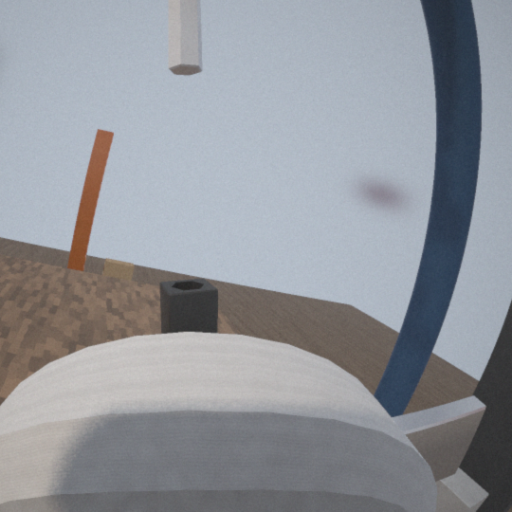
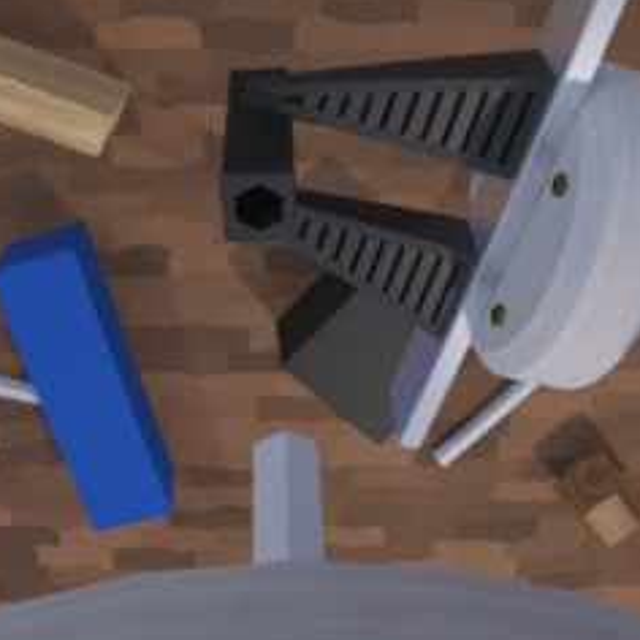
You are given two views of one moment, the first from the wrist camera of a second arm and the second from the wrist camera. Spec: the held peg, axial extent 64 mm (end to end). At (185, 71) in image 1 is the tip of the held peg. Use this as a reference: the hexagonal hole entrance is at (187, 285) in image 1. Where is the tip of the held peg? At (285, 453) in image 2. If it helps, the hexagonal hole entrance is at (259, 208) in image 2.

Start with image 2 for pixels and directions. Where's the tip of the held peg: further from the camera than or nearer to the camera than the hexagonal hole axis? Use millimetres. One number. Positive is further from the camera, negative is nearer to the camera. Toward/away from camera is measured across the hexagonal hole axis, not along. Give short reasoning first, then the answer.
Image 2: leading end at (285, 453), hexagonal hole at (259, 208)
Image 1: leading end at (185, 71), hexagonal hole at (187, 285)
Let g be the gap along the axis, d the offset away from image 2's camera, and s the offset to the right in image 2
s ≈ 4.0 mm
In image 2 it looks 34.0 mm out along the axis: 0.52 g + 0.85 d - 0.02 s = 34.0
In image 1 it looks 60.1 mm out along the axis: 0.96 g - 0.07 d - 0.28 s = 60.1
Solving: g = 63.8 mm, d = 1.0 mm
So: 1.0
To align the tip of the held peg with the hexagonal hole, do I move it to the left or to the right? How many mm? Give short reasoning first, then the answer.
Leading end at (285, 453), hexagonal hole at (259, 208)
Gap along the axis ≈ 64.0 mm
Pushed straight in, it lands at (280, 212)
Its miss has a component of 21.3 px to the right
Scale that way ≈ 5.25 px/mm
Offset = 21.3 / 5.25 = 4.1 mm
So: 4.1 mm left
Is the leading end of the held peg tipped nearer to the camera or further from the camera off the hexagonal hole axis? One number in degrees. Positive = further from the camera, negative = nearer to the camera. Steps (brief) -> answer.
If it were straight, the held peg would be seen about 46° from end-on
It's seen about 46° from end-on
Its tail end leans 46 - 46 = 0°
So: 0
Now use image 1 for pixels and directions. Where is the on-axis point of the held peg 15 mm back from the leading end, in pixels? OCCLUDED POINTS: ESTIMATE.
(184, 26)
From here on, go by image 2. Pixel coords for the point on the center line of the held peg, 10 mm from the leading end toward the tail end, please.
(287, 507)
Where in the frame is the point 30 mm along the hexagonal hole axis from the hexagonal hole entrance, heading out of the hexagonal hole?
(257, 302)
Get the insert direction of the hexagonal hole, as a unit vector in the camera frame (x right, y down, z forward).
[-0.03, -0.62, 0.78]
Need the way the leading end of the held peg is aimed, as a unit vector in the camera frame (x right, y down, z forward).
[-0.03, -0.62, 0.78]
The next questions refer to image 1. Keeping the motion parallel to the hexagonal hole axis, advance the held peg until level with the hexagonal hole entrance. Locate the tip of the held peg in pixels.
(188, 289)
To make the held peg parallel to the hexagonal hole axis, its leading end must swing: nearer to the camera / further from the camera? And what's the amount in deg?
0°
